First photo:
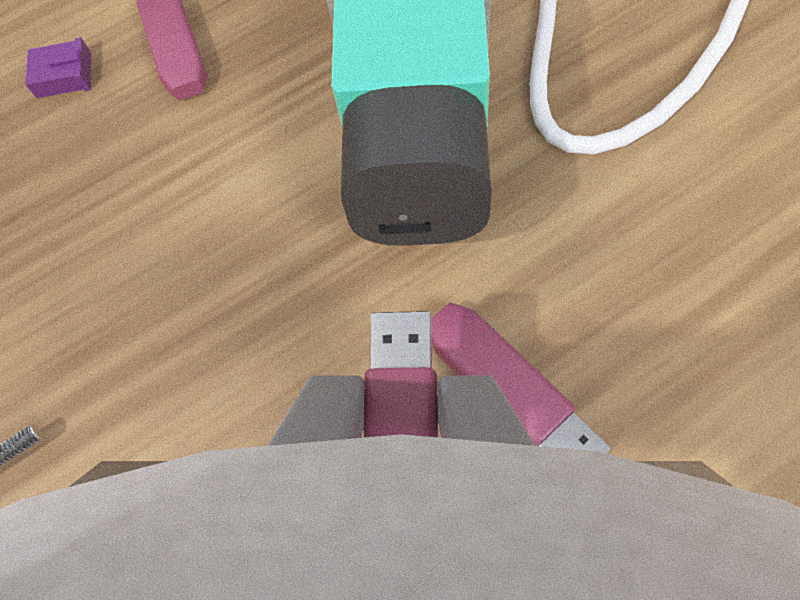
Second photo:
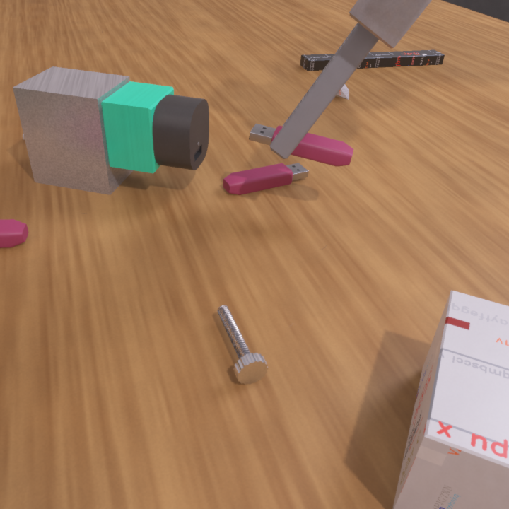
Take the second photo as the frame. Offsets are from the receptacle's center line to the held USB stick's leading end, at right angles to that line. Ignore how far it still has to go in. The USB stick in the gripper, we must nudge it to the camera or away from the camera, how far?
Away from the camera, 6.9 mm.
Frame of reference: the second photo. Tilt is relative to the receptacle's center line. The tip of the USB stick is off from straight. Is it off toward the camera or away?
toward
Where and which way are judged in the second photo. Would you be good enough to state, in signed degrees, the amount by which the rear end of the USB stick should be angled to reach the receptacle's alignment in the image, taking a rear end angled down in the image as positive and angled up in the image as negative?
-6.1°
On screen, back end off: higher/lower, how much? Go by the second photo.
Lower, 6.1°
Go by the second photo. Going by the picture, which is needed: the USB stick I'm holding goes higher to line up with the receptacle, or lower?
lower
